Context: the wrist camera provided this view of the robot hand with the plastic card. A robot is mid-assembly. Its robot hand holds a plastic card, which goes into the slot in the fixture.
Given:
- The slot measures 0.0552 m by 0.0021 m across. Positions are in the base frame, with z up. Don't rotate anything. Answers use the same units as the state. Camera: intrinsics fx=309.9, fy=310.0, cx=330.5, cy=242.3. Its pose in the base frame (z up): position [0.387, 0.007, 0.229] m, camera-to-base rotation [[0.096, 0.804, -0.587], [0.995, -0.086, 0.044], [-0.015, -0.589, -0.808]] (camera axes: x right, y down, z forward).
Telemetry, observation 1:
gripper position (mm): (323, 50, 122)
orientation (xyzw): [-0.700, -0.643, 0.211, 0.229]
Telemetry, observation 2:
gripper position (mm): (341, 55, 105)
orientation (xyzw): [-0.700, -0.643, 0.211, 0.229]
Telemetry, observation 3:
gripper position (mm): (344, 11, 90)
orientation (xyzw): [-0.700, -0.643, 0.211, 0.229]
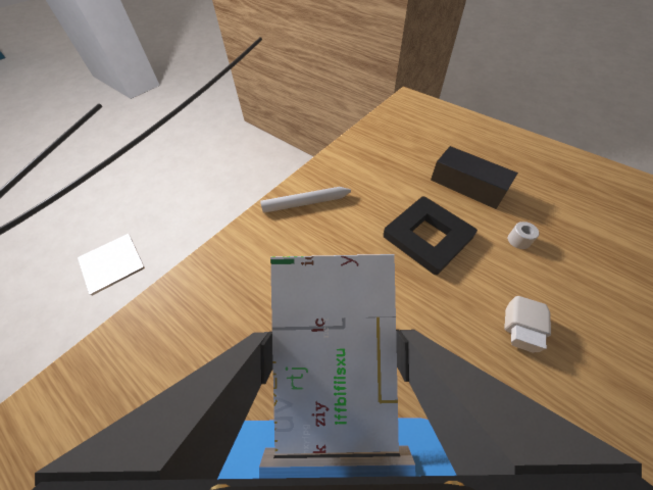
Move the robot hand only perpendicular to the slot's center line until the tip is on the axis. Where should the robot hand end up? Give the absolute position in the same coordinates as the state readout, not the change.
(344, 11, 90)

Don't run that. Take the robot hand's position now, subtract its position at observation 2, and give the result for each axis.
(3, -44, -15)

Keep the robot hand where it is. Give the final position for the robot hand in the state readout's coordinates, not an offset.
(344, 11, 90)
